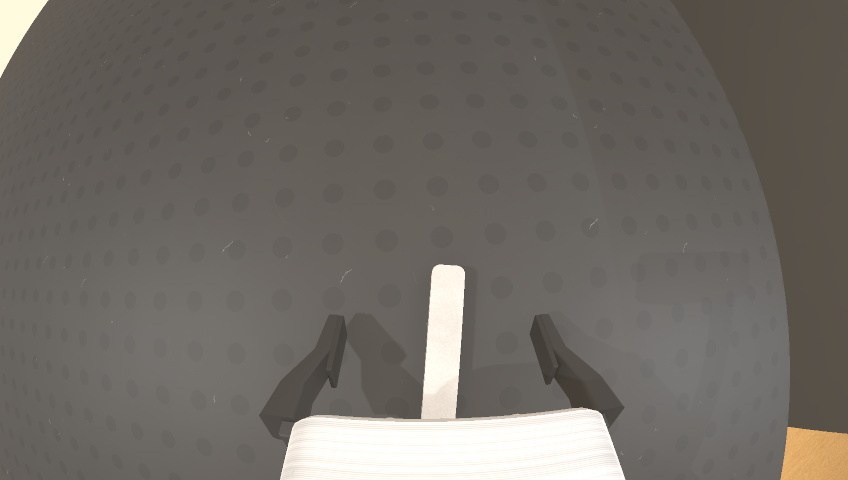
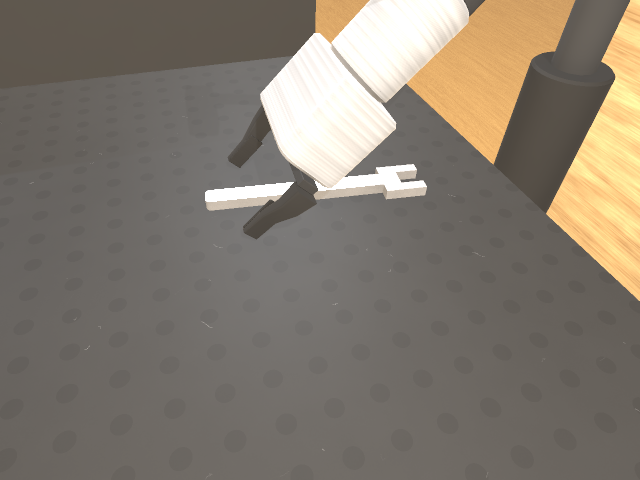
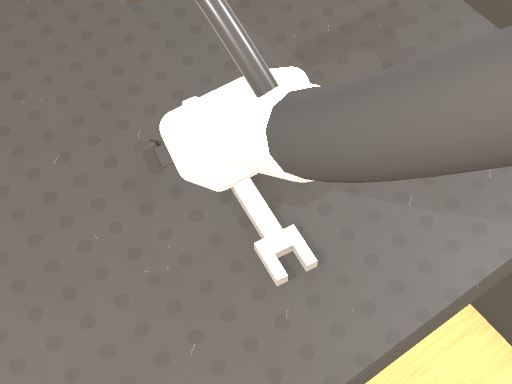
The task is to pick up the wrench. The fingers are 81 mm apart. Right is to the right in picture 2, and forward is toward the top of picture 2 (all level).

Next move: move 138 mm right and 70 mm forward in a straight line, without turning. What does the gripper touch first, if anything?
The wrench
